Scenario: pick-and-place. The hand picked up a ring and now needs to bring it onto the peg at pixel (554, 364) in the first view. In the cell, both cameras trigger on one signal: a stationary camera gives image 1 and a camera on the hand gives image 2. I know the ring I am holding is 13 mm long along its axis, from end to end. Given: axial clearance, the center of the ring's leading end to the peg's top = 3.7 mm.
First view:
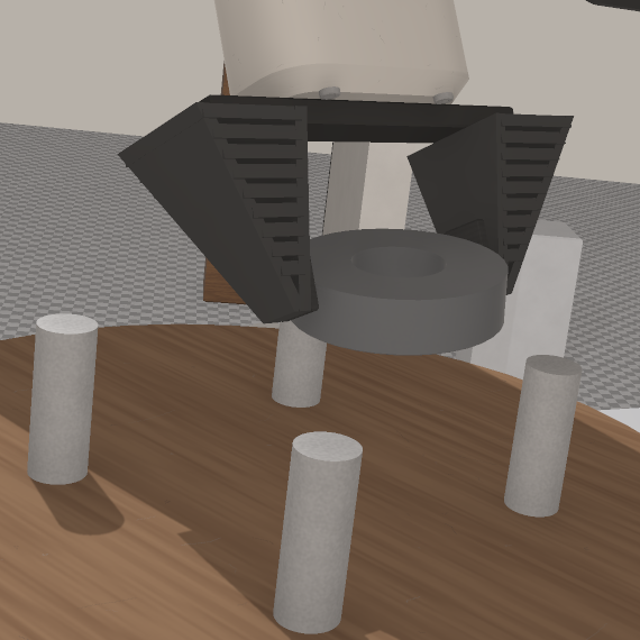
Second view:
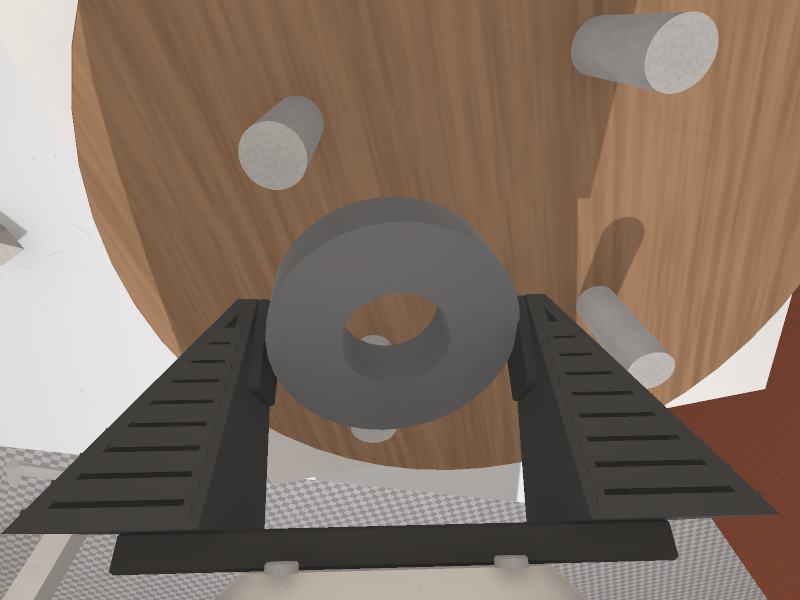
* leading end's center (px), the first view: (396, 313)
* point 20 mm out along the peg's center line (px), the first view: (567, 282)
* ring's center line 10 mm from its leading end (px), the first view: (398, 273)
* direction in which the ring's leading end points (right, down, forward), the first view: [-0.06, 0.95, 0.30]
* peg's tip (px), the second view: (273, 156)
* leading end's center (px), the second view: (389, 306)
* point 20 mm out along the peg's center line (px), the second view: (248, 189)
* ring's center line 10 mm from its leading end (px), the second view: (394, 332)
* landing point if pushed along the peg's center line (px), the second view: (388, 297)
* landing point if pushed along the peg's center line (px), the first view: (394, 328)
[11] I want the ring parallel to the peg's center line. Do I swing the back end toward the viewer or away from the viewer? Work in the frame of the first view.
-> away
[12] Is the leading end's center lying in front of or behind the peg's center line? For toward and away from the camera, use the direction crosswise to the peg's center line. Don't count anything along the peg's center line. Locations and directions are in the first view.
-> behind
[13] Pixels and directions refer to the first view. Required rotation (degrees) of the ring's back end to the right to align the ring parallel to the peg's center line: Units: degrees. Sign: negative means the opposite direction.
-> +4.0
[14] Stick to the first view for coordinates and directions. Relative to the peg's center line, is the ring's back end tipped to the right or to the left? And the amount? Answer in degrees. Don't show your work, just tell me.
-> left, 4.0°
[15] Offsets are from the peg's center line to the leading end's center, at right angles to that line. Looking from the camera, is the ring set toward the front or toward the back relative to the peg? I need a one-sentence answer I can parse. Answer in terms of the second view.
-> It is set toward the back.
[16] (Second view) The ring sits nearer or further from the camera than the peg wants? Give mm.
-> Further, 27 mm.
